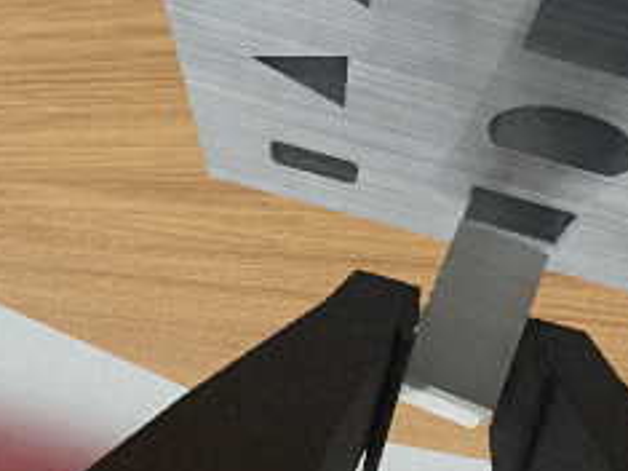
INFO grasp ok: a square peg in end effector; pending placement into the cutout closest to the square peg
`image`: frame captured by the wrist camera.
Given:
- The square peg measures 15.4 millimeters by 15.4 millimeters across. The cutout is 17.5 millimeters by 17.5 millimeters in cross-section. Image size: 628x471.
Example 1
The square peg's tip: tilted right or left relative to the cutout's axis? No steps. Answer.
Right
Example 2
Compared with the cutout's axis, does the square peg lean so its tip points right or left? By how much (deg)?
Right, 7°
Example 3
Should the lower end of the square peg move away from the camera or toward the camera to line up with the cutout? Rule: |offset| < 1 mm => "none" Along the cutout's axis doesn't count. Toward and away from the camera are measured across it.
Away
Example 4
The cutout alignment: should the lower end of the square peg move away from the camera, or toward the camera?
Away
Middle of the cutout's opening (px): (517, 219)
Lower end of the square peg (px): (498, 246)
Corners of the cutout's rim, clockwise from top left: (476, 188), (578, 216), (553, 248), (461, 222)
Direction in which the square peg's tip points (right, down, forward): [0.35, -0.86, 0.37]
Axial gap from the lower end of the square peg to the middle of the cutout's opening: 6.8 mm
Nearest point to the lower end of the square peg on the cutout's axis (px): (508, 255)
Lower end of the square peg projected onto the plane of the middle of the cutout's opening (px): (507, 210)
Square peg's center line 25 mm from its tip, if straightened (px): (464, 391)
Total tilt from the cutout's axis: 7°
